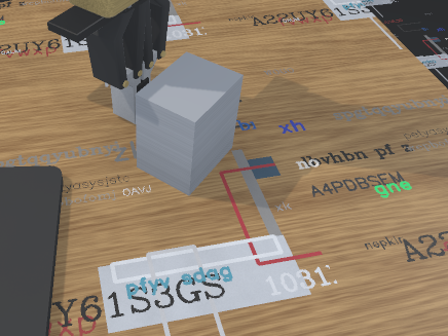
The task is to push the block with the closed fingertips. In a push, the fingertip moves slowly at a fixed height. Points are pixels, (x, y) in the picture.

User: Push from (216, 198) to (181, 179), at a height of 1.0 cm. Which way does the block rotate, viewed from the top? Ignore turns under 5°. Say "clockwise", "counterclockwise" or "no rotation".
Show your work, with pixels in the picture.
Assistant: In the picture, it goes mostly left.
The center of mass is at (187, 123). Projected to the push's height, it's at (186, 147).
The push's line passes below the center of mass.
Pushing left, below the center of mass, turns it clockwise.
Answer: clockwise
